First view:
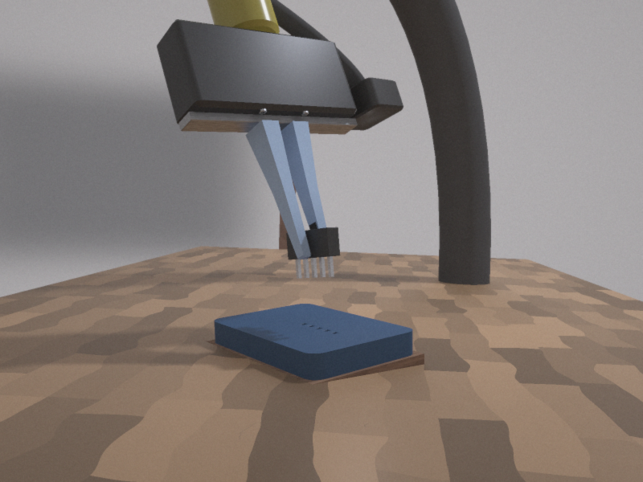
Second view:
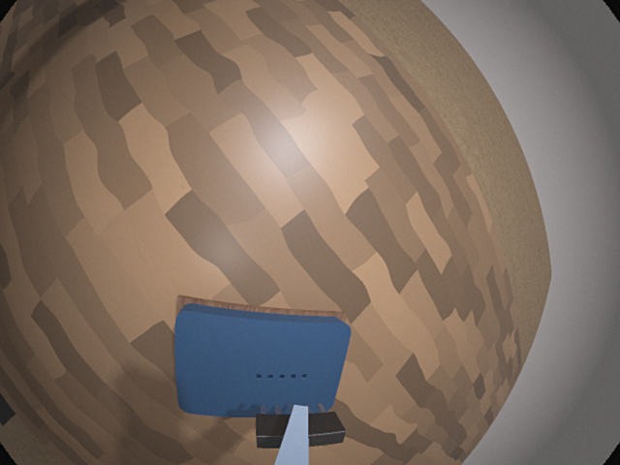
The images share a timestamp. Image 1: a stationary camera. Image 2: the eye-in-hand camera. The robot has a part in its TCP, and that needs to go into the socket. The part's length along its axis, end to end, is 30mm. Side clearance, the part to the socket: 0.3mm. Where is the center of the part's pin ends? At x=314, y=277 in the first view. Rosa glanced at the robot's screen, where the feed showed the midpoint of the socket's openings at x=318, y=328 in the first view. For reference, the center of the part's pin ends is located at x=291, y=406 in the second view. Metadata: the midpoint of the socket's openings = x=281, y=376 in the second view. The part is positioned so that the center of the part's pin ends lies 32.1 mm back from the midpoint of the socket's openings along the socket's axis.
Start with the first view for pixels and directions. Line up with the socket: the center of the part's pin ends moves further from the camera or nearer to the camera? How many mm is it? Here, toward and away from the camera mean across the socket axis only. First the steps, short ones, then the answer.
The first view: leading end at x=314, y=277, socket at x=318, y=328
The second view: leading end at x=291, y=406, socket at x=281, y=376
Let g be the gap along the axis, d the offset away from the first view's camera, and s the offset to the right in the first view
s ≈ -1.5 mm
In the first view it looks 31.7 mm out along the axis: 0.97 g + 0.24 d = 31.7
In the second view it looks 18.5 mm out along the axis: 0.6 g - 0.72 d - 0.35 s = 18.5
Solving: g = 32.2 mm, d = 1.9 mm
Final answer: Nearer, 1.9 mm
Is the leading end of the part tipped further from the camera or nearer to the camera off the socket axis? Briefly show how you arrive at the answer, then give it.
If it were straight, the part would be seen about 81° from end-on
It's seen about 89° from end-on
Its tail end leans 89 - 81 = 8° further from the camera, so its leading end points nearer to the camera
Final answer: Nearer
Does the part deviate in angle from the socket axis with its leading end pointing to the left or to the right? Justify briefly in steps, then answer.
Leading end at x=314, y=277
30 mm back along its center line: x=311, y=230
If it were straight, that would be at x=313, y=230
The difference has a component of 2.2 px to the left
At about 1.59 px/mm, that's 2.2 / 1.59 = 1.4 mm
Its tail end leans asin(1.4 / 30) = 3° that way, so its leading end points to the right
Final answer: Right
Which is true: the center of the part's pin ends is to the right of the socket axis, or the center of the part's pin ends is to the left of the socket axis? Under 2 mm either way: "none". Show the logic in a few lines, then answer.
Leading end at x=314, y=277, socket at x=318, y=328
Gap along the axis ≈ 32.1 mm
Pushed straight in, it lands at x=316, y=327
Its miss has a component of 2.4 px to the left
Scale that way ≈ 1.58 px/mm
Offset = 2.4 / 1.58 = 1.5 mm
Final answer: none
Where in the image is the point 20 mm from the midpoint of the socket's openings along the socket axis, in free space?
x=317, y=297
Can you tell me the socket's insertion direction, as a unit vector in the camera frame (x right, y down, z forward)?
[0.03, 0.99, 0.11]
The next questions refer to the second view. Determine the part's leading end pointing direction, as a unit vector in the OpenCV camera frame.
[-0.22, 0.07, 0.97]
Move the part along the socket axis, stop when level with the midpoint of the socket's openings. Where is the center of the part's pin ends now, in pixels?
x=278, y=376
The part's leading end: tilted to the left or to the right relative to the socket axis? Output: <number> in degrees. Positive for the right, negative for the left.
6
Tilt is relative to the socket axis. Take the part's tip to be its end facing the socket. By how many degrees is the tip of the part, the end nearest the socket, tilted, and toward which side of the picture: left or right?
6° to the right
